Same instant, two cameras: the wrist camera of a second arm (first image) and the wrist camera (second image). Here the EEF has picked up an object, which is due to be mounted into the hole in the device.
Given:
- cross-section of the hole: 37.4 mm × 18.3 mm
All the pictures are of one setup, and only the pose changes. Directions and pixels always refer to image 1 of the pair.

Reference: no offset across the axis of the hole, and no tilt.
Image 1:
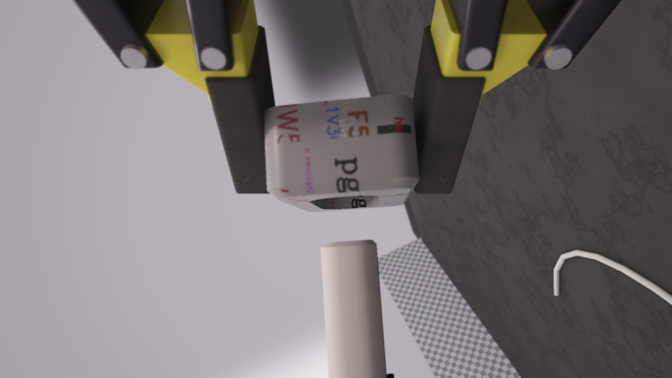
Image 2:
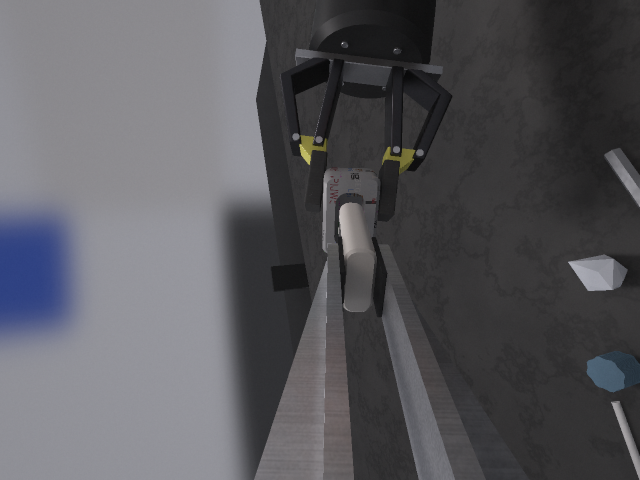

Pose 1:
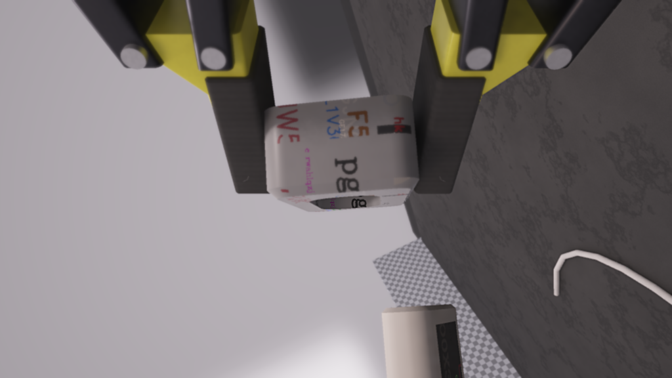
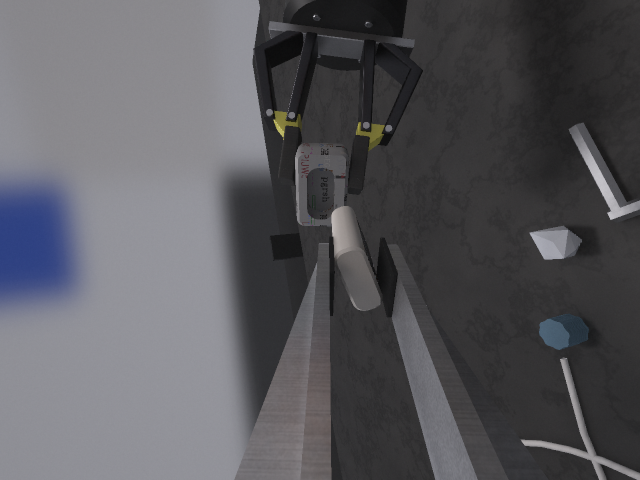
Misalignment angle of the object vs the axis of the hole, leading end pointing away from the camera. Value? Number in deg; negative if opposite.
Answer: 8
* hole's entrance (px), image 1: x=348, y=203

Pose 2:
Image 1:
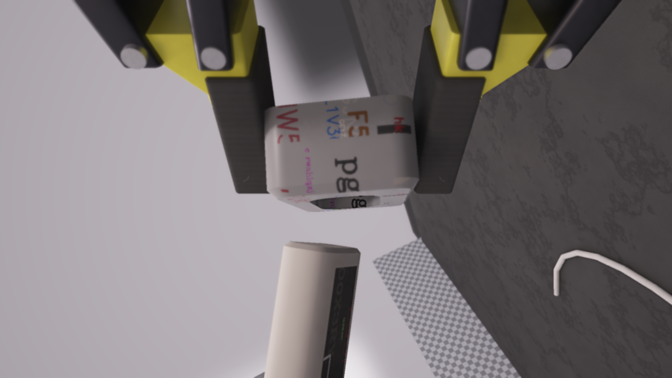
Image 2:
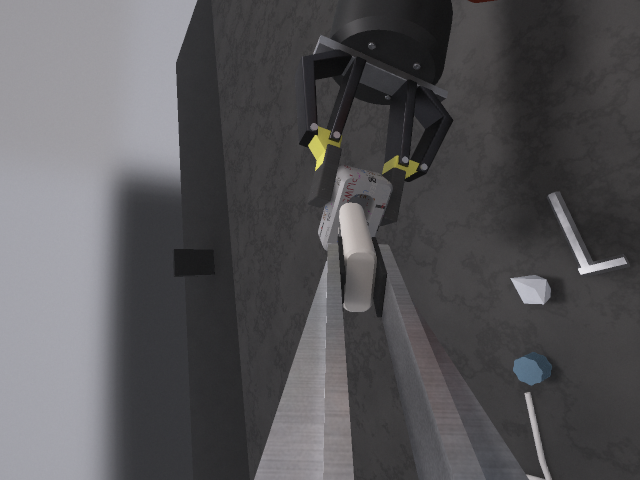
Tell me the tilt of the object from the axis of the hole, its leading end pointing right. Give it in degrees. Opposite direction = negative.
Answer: 12
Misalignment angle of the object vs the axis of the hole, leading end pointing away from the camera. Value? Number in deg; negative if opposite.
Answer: -2
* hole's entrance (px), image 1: x=348, y=203

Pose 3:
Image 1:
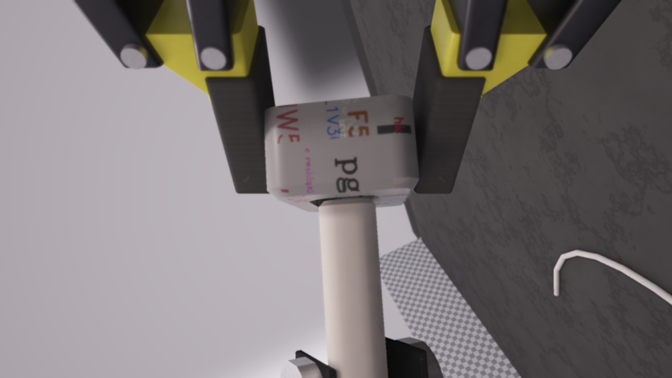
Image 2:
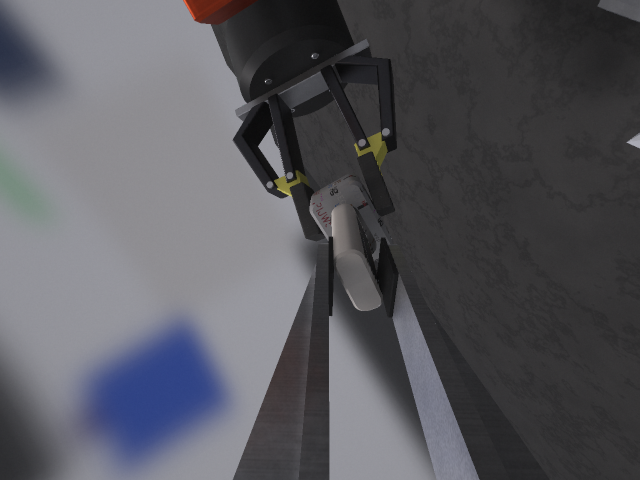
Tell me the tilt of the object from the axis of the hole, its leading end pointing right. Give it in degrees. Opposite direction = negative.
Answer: 0
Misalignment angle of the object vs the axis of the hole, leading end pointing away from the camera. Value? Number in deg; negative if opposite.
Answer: -1
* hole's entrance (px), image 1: x=348, y=203
